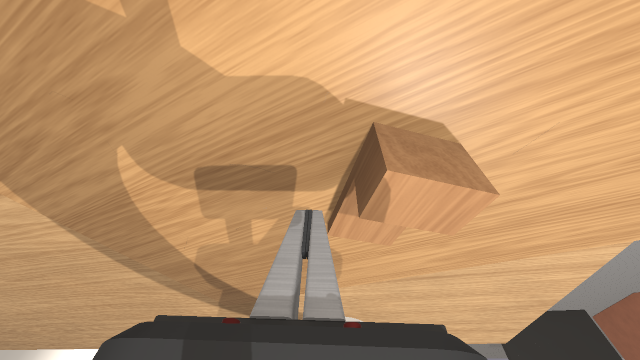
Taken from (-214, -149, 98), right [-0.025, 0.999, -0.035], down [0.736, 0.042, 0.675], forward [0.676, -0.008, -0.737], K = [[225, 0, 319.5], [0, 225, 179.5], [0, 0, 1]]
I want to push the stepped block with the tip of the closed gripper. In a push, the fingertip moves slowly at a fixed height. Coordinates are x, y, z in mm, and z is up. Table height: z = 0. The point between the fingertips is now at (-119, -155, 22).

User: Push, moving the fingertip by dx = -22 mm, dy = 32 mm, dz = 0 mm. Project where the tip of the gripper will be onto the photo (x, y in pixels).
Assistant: (377, 187)

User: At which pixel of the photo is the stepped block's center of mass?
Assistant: (397, 191)

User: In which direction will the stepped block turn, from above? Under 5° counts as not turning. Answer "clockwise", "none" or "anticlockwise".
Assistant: clockwise

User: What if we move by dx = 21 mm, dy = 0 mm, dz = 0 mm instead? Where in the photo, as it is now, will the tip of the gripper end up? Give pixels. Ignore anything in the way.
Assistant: (309, 235)

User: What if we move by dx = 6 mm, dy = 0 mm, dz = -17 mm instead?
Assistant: (311, 197)

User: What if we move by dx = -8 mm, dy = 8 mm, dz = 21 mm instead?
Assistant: (323, 240)
